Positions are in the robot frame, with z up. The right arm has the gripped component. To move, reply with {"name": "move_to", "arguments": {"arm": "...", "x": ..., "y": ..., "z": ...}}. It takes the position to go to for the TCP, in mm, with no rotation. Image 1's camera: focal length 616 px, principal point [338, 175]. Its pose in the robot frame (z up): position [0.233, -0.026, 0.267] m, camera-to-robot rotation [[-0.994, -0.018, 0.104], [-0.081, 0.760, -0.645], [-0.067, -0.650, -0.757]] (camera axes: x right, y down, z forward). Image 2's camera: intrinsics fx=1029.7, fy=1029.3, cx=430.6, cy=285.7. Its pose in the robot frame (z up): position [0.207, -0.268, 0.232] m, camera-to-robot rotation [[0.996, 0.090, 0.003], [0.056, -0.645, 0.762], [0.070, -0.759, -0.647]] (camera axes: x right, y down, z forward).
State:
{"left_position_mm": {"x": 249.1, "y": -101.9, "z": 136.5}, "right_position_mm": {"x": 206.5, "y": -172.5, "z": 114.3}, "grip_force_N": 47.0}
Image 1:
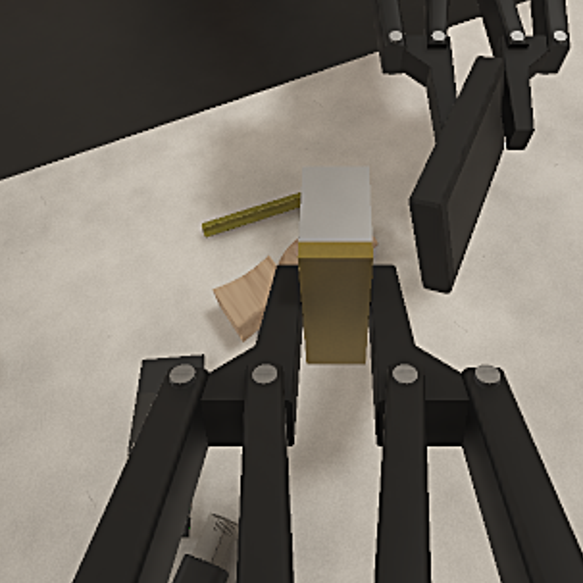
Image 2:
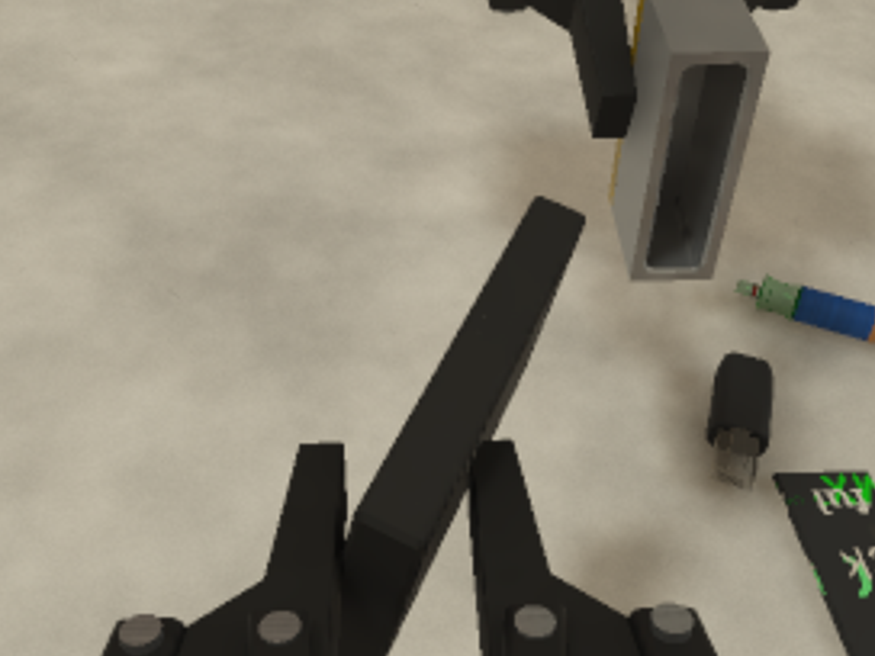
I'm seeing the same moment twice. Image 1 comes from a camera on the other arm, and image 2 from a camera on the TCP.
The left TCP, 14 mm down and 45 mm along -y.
{"name": "move_to", "arguments": {"arm": "left", "x": 249.1, "y": -146.9, "z": 122.5}}
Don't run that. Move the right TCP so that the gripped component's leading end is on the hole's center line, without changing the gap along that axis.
{"name": "move_to", "arguments": {"arm": "right", "x": 232.6, "y": -171.1, "z": 135.3}}
